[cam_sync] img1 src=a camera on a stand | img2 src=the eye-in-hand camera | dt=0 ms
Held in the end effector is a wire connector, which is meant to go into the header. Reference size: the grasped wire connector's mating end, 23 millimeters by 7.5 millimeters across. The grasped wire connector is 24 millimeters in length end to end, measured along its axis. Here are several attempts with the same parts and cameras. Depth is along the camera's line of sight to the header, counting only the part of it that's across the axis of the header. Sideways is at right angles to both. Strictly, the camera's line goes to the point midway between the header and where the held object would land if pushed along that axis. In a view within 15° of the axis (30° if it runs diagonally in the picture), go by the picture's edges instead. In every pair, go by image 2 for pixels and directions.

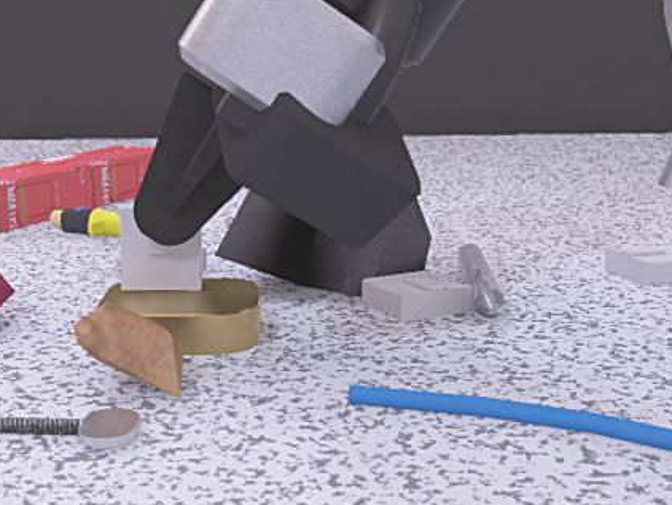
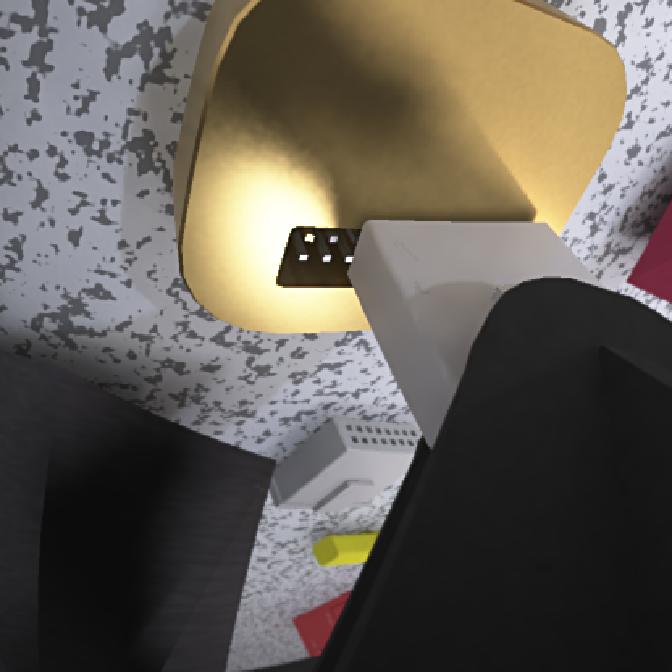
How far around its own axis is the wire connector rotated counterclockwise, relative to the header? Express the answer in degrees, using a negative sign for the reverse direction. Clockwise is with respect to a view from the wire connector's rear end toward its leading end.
3

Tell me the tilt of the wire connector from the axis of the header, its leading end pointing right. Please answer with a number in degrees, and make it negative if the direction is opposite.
1

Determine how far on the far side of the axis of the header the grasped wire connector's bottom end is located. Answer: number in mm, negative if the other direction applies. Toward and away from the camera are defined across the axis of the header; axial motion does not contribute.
3

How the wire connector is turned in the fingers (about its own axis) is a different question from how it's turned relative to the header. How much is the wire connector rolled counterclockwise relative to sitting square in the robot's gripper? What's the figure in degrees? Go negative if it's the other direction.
0

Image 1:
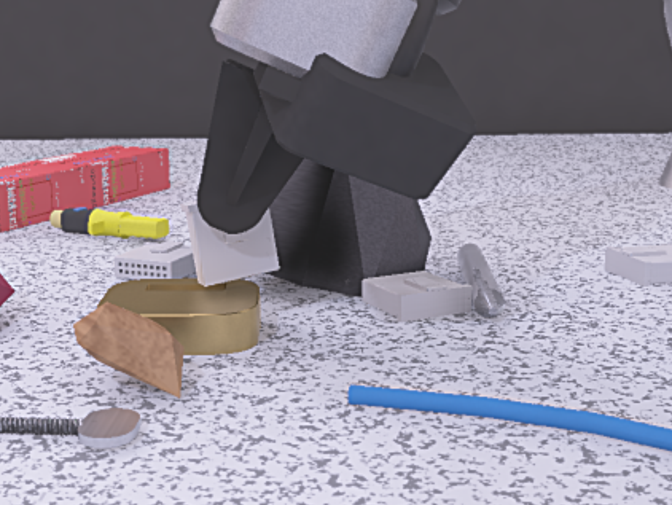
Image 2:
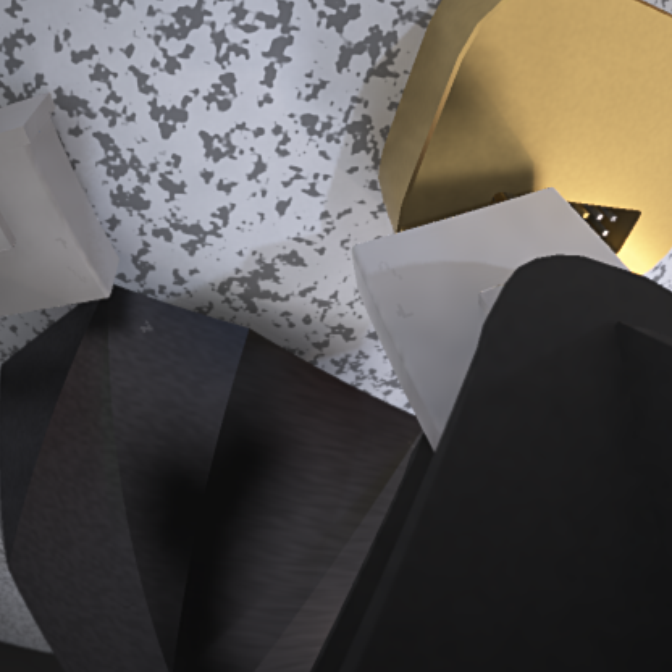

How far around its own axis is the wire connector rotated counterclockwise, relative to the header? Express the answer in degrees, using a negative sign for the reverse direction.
22

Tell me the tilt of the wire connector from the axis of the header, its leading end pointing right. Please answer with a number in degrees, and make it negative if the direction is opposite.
-4

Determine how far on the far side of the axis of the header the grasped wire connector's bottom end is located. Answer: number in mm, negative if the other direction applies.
-11

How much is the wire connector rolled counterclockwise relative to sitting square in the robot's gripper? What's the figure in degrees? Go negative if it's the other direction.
22
